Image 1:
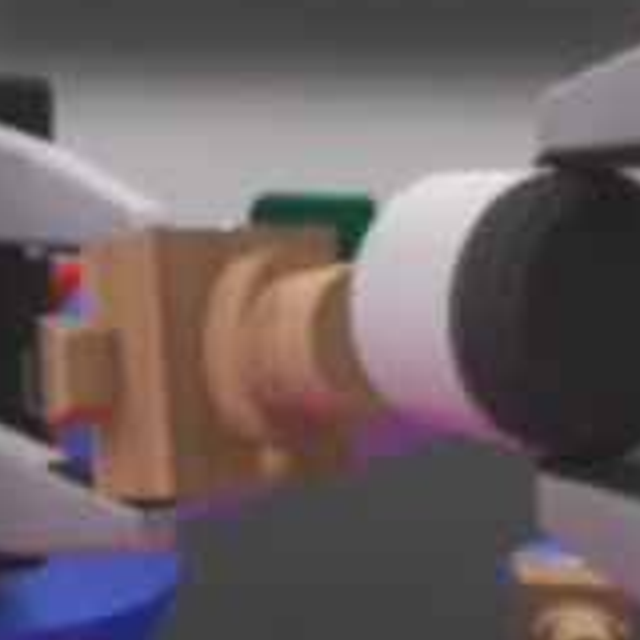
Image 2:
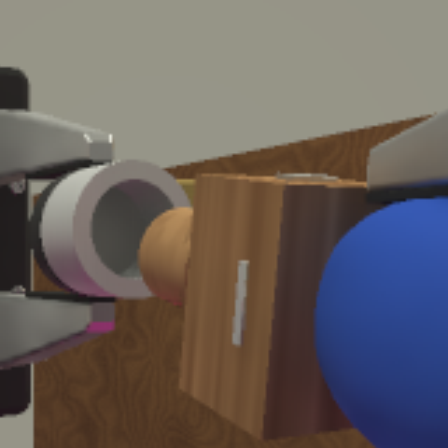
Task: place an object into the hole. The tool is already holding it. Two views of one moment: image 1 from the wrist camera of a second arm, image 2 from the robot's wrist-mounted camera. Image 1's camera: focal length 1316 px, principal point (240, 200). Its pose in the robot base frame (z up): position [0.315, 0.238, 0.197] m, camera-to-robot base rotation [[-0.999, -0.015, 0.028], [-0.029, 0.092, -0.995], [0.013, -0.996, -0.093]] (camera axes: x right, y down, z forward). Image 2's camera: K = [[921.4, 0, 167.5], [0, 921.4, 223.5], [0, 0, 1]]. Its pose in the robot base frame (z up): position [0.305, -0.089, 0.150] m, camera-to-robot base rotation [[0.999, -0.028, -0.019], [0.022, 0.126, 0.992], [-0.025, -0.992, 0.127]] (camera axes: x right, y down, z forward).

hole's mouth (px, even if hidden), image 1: (455, 300)
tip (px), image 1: (372, 338)
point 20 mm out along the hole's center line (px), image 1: (350, 289)
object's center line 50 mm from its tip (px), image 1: (179, 364)
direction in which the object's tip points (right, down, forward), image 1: [0.49, -0.17, -0.86]
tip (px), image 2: (178, 254)
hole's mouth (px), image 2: (136, 229)
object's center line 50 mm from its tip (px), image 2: (353, 309)
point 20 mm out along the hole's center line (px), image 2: (188, 225)
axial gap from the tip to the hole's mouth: 11.7 mm
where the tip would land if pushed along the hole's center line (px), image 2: (148, 254)
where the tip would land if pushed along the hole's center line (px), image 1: (435, 348)
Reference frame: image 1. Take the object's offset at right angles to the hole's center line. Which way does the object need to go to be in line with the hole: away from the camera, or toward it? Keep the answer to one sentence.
It needs to go away from the camera.
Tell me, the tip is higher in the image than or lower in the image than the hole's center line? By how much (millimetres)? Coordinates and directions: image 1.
lower, 5.5 mm
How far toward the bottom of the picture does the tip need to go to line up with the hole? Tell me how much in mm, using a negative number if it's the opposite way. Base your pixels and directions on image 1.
-5.5
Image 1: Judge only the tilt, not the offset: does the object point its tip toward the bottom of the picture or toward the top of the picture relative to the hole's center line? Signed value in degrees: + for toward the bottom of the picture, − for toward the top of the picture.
-10
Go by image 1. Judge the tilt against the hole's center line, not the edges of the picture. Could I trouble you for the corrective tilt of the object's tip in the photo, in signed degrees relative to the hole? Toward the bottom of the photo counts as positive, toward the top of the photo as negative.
+10°
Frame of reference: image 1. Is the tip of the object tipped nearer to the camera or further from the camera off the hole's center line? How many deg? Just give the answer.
nearer, 2 degrees
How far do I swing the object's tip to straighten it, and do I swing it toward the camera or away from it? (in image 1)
2°, away from the camera
